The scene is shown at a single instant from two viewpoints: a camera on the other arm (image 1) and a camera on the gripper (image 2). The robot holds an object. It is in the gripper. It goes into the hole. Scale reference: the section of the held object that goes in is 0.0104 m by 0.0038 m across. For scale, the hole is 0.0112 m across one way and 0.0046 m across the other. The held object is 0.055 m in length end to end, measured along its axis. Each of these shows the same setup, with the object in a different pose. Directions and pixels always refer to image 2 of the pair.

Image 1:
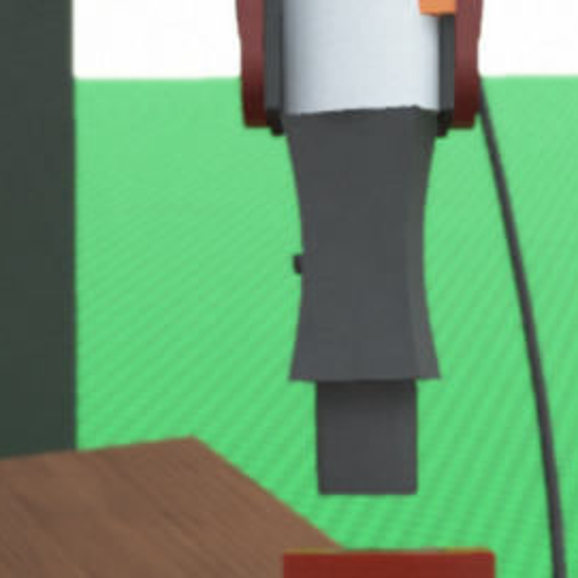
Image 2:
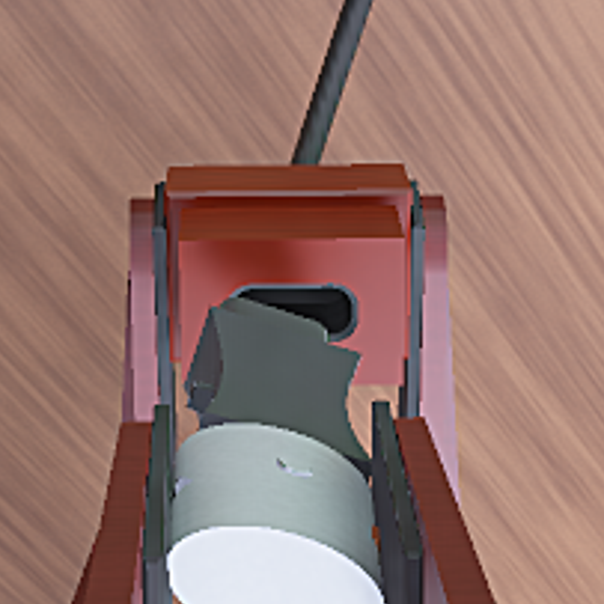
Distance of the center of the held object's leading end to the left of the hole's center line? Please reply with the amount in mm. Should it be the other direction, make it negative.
2.0

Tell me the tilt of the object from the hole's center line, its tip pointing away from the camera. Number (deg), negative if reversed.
-2

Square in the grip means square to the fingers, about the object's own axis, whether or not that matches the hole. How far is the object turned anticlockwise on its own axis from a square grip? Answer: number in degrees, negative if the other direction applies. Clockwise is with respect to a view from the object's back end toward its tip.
-19

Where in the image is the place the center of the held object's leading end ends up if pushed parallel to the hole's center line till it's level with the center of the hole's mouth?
[270, 309]

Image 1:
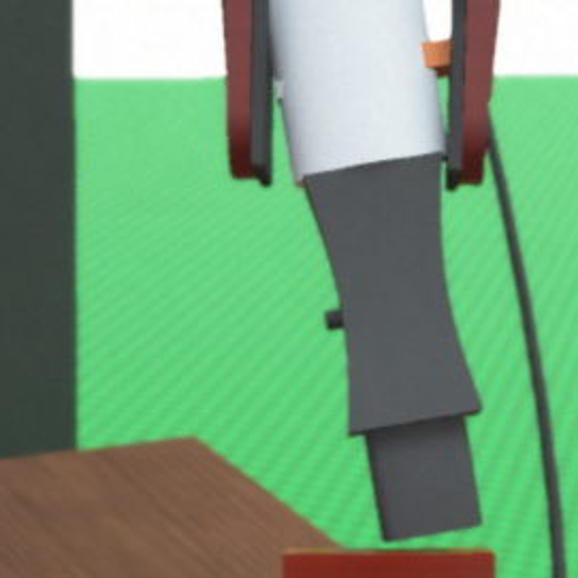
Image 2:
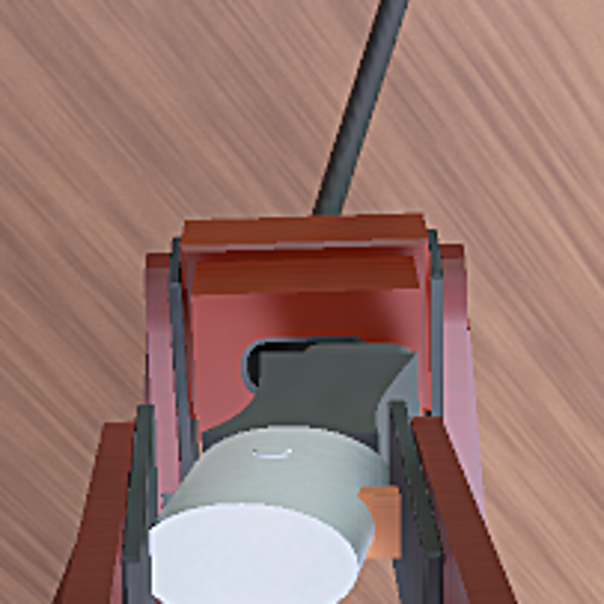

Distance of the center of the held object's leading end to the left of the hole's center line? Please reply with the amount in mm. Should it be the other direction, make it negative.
-4.6

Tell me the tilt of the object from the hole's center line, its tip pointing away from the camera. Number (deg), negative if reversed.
2

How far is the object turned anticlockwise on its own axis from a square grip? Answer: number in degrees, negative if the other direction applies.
2

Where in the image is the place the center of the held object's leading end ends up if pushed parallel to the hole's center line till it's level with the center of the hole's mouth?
[357, 358]

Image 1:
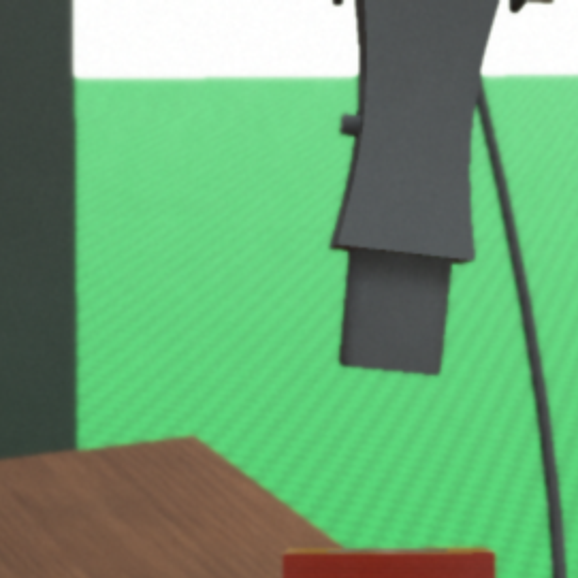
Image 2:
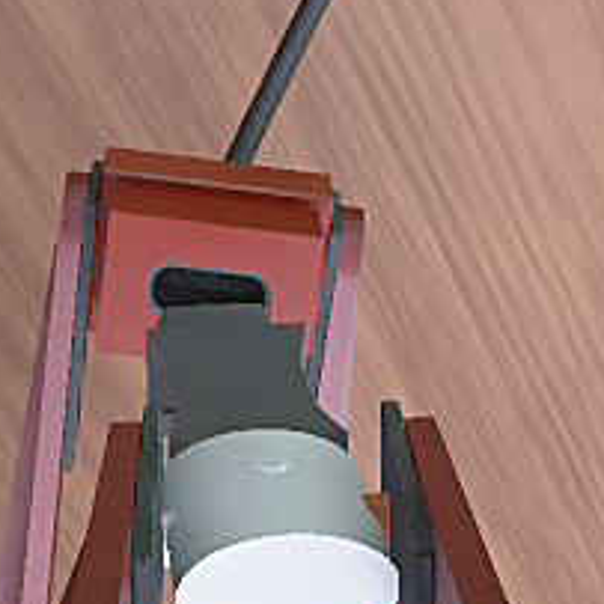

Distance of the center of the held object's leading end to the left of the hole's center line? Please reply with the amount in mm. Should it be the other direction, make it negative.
-0.6

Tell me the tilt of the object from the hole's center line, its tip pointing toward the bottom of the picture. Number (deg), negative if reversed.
-4

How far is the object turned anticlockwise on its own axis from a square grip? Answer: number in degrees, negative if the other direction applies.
0

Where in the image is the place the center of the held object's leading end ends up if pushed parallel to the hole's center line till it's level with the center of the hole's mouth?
[214, 274]

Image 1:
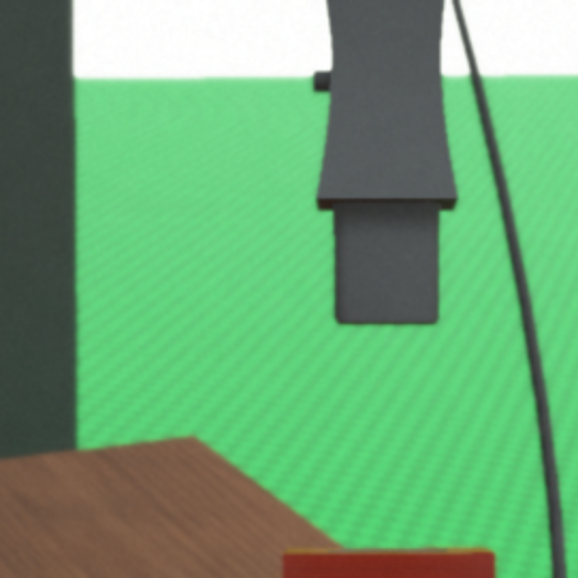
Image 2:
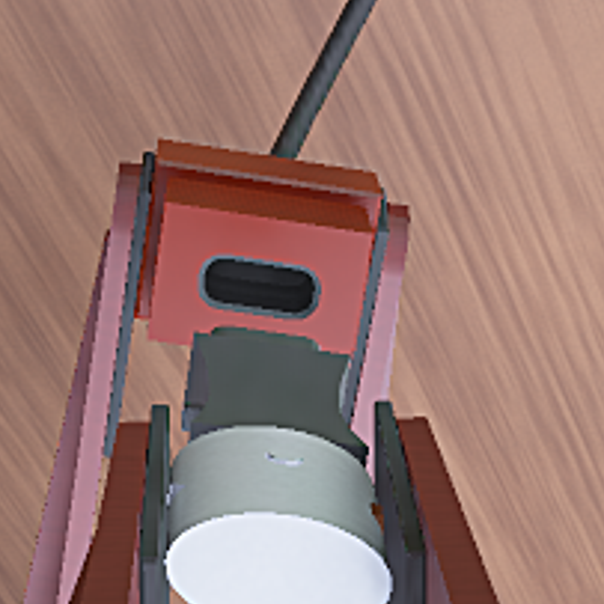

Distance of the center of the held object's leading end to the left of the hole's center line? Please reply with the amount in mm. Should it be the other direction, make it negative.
0.0

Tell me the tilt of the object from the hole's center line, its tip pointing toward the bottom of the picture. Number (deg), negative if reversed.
0

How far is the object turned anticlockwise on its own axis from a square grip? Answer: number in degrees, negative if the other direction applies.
-10

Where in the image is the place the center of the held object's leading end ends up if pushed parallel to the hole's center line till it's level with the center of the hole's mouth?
[259, 287]

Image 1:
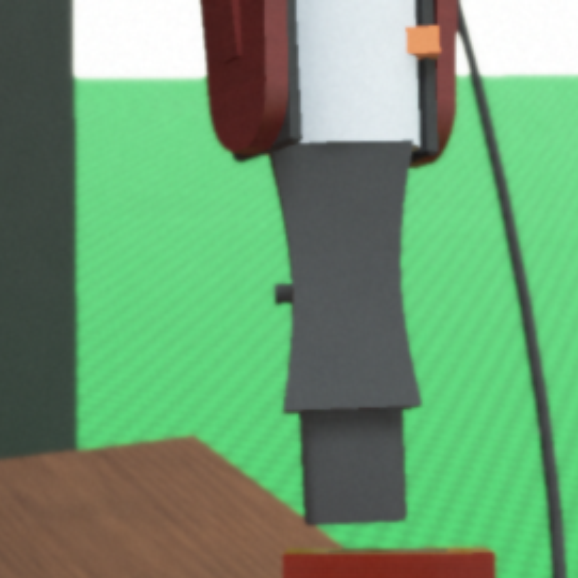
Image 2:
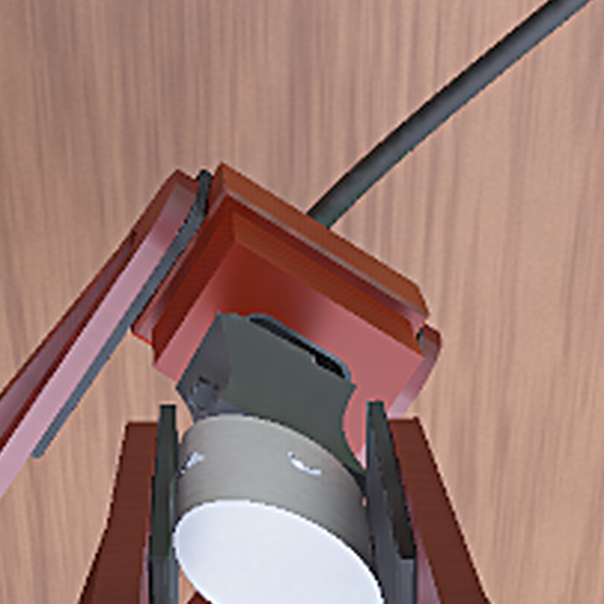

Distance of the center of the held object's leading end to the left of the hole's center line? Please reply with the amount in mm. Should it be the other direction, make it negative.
2.1

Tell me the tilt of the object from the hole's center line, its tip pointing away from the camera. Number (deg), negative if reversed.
1

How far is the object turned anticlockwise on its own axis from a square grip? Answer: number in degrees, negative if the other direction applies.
-30

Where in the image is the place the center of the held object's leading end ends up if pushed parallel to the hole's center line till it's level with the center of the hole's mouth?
[262, 341]

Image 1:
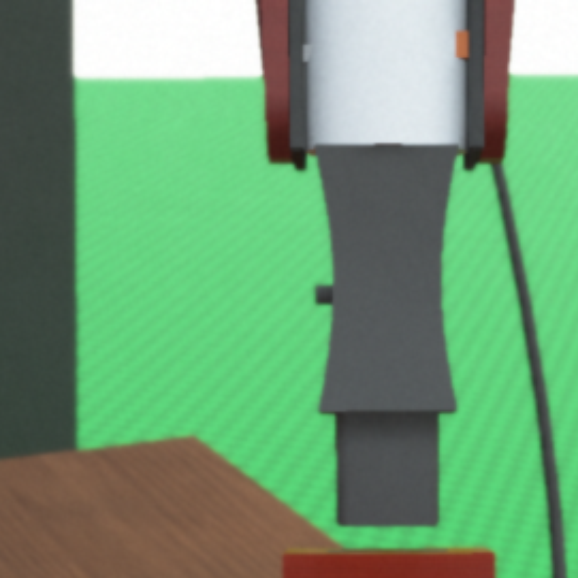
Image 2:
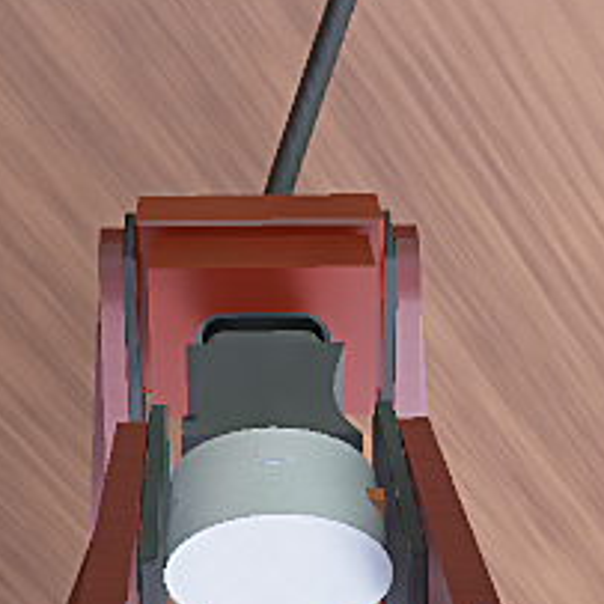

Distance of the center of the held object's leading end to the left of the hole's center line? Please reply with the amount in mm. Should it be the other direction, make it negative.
0.0

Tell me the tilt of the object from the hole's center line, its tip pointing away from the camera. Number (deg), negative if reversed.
0

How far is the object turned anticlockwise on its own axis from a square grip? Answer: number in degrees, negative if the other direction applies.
0

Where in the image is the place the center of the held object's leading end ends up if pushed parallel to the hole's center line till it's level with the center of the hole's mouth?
[263, 343]
